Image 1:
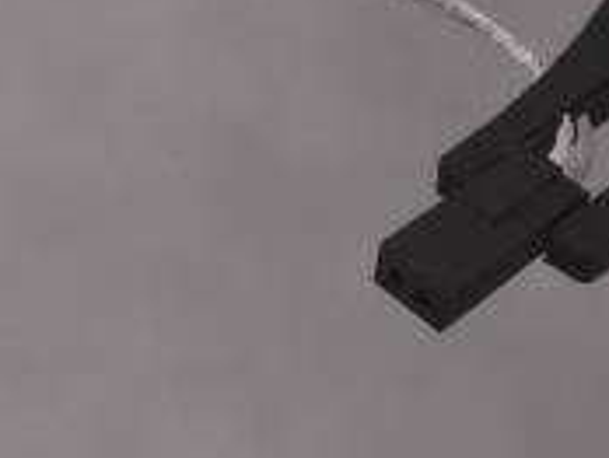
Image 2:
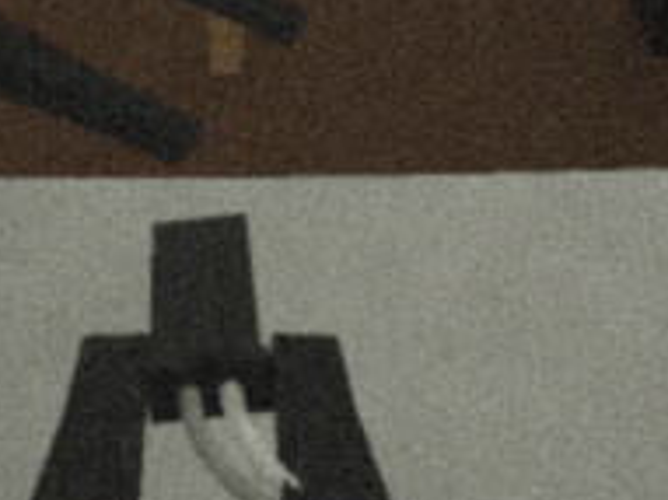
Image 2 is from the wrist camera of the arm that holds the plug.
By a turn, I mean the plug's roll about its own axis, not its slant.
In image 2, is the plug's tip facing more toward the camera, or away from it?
Away
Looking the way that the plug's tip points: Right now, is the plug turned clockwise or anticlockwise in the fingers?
Anticlockwise
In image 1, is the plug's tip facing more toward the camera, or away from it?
Toward
